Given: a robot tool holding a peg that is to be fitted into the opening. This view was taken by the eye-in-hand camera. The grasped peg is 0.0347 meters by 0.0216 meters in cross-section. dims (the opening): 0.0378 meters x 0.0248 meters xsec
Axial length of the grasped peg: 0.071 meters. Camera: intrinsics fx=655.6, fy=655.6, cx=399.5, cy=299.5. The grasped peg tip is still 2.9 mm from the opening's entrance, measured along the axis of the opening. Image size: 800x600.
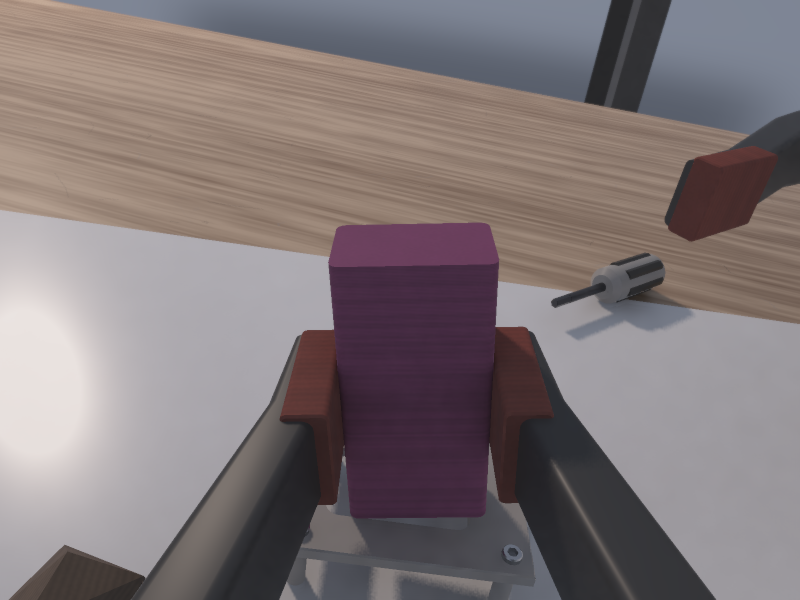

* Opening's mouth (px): (399, 486)
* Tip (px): (417, 486)
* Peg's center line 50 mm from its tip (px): (414, 326)
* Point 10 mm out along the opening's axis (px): (404, 459)
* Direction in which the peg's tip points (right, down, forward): [0.03, 0.87, 0.49]
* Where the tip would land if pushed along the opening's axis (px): (415, 494)

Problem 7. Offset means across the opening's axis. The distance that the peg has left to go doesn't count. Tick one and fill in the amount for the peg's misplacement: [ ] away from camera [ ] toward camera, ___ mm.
Toward camera, 2 mm

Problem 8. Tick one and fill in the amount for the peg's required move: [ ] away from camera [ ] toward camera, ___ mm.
Away from camera, 2 mm

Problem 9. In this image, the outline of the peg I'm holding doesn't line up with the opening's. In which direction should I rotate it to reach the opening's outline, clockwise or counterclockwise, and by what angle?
Clockwise, 1.9°.

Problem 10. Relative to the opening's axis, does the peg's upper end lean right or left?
Left

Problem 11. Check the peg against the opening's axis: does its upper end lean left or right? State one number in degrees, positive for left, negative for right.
8.9
